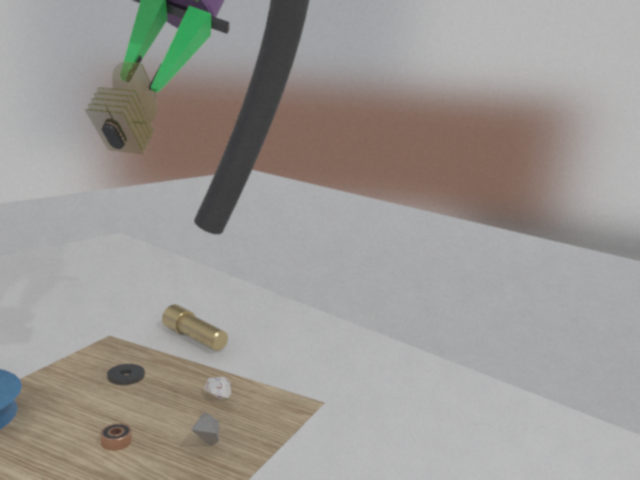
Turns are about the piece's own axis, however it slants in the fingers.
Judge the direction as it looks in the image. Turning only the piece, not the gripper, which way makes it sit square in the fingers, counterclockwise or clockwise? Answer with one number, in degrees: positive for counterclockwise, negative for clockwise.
-17
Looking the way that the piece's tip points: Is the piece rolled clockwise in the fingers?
yes
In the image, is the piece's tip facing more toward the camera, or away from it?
toward
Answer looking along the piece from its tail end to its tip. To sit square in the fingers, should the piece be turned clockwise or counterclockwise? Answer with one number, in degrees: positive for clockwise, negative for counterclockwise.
-17
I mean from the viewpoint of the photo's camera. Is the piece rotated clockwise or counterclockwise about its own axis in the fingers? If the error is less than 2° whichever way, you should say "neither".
counterclockwise
